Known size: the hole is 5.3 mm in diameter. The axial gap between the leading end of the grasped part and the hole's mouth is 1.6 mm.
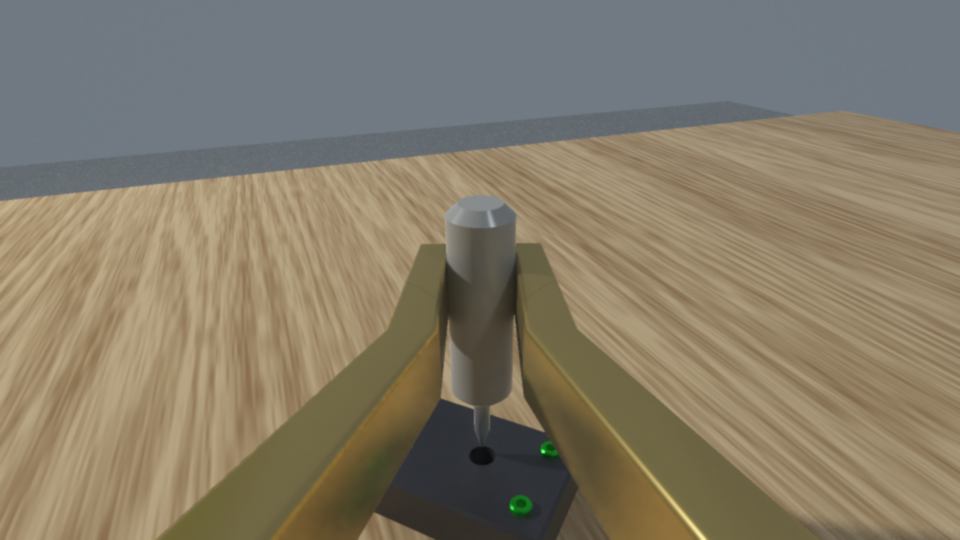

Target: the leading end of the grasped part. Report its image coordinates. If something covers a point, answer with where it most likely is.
(482, 446)

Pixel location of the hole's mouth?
(482, 455)

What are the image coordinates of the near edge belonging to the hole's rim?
(482, 465)

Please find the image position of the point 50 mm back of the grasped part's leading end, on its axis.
(480, 206)

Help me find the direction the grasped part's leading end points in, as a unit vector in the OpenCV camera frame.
[0.01, 0.90, 0.44]

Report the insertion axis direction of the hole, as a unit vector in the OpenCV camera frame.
[0.01, 0.90, 0.44]

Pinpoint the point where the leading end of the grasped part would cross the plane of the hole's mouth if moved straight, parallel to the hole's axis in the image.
(482, 452)

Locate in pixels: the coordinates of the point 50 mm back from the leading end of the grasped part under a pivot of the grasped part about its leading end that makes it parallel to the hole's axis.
(479, 206)

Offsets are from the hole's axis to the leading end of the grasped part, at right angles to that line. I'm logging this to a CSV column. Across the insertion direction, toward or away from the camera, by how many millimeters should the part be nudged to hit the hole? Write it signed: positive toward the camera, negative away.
0.9

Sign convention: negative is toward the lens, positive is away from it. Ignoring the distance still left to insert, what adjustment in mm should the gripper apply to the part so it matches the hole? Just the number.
-0.9

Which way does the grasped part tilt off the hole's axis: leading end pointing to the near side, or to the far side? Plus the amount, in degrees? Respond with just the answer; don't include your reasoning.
0 deg

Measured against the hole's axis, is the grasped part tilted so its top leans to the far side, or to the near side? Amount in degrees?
0 deg
